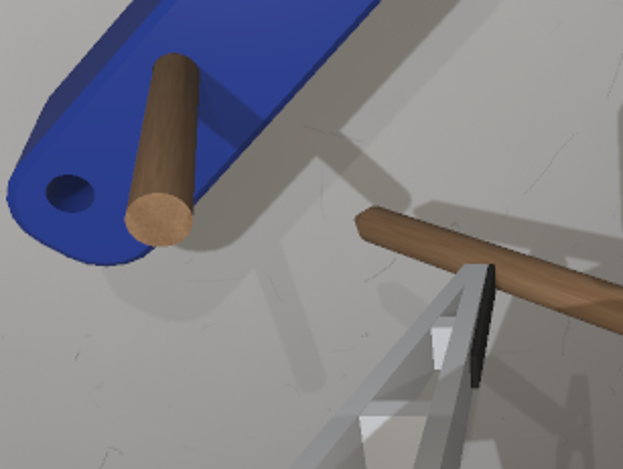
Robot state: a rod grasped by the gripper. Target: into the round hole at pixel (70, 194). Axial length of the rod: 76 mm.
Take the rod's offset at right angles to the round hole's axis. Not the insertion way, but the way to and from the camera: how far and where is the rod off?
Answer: 4.2 mm too far from the camera
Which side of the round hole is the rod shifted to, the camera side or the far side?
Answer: The far side, 4.2 mm.
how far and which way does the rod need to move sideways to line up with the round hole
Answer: 53.6 mm left
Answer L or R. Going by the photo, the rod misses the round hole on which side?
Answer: R
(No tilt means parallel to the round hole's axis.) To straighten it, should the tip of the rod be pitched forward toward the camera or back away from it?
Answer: The tip should be pitched forward toward the camera.
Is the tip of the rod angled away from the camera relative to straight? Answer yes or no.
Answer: yes
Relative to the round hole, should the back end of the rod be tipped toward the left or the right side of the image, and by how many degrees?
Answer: Toward the left side, 30 degrees
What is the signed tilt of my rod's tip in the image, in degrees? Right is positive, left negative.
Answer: -30°
